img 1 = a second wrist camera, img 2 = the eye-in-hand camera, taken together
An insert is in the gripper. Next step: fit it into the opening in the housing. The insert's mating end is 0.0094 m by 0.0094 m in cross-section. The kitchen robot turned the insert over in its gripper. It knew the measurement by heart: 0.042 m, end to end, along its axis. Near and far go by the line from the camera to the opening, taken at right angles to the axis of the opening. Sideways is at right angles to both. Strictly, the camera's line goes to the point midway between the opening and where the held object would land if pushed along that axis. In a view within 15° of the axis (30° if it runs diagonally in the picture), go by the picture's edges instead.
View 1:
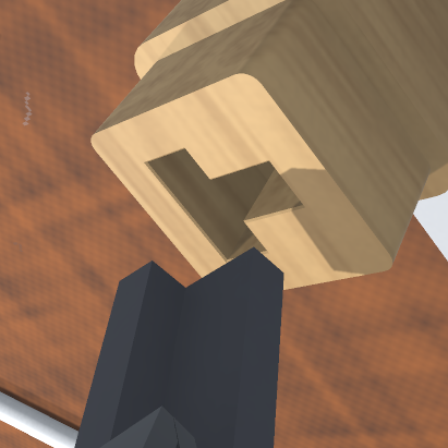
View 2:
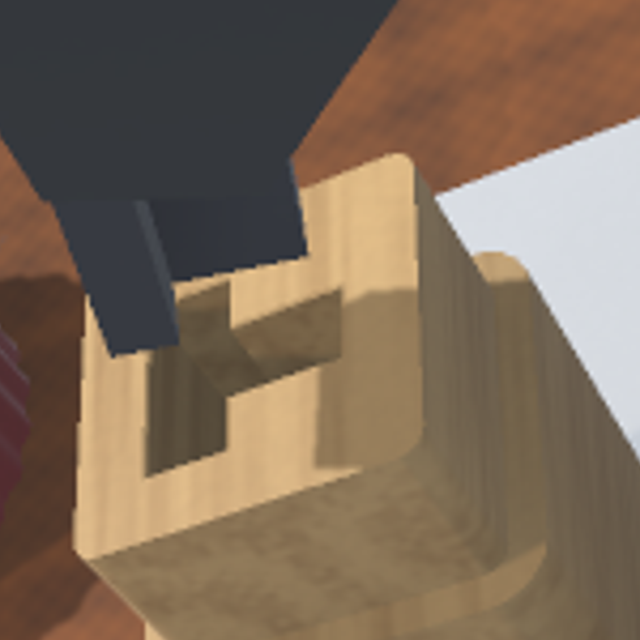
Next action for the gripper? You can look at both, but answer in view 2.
Tilt the insert's back end 13° left and 16° away from the camera, pivoting on its tip. Turn it 4° clockwise, as seen from its back end. Shift the insert 1.5 mm left and 2.2 mm away from the camera. Then push it straight in.
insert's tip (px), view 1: (217, 287)
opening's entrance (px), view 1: (233, 199)
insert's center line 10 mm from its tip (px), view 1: (198, 416)
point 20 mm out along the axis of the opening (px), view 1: (91, 425)
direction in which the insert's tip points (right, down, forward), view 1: [0.08, -0.53, 0.84]
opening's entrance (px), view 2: (242, 355)
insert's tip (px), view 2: (203, 253)
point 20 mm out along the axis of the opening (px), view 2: (20, 74)
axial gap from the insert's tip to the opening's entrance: 8.2 mm
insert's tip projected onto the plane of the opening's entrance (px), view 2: (285, 360)
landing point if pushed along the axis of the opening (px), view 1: (265, 205)
